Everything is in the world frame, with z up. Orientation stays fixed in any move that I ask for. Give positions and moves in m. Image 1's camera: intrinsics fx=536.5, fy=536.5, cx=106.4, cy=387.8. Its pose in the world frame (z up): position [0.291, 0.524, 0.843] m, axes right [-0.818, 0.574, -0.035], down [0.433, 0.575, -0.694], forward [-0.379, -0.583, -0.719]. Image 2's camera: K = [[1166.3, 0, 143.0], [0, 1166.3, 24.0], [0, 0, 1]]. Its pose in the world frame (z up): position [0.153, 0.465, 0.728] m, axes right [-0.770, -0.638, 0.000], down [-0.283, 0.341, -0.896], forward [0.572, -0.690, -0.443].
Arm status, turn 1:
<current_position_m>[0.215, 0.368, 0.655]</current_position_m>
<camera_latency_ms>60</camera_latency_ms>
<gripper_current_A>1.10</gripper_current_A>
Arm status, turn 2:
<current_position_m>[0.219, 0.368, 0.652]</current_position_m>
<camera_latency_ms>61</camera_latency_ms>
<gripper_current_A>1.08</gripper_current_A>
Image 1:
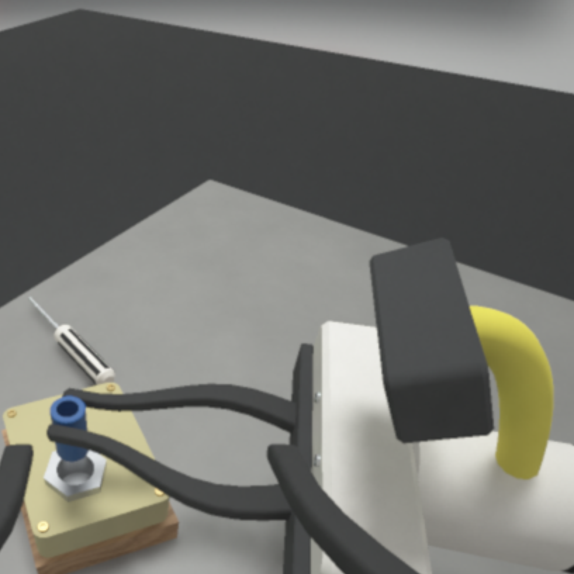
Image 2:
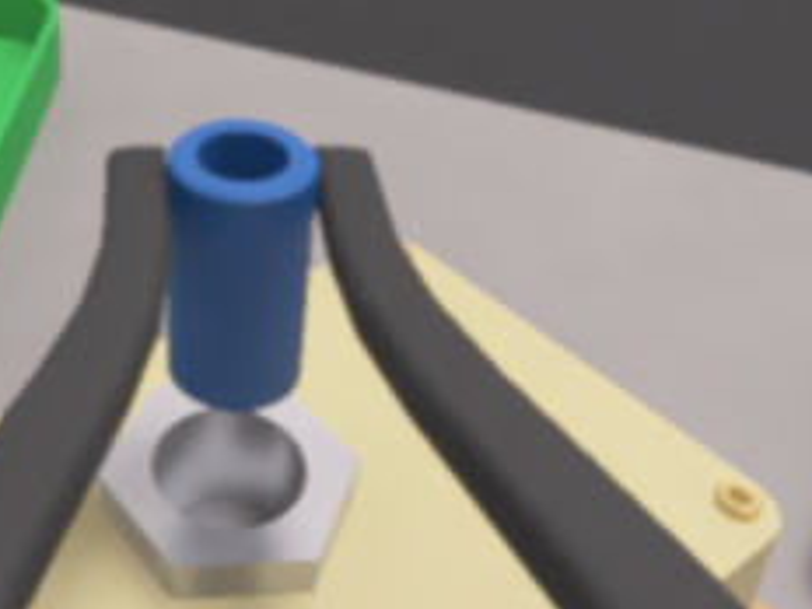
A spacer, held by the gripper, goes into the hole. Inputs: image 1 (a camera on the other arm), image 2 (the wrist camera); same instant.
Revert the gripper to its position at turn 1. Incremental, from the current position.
[-0.004, 0.000, 0.003]

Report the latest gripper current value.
1.08 A

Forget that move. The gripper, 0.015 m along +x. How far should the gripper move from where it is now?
[0.015, 0.000, 0.000]
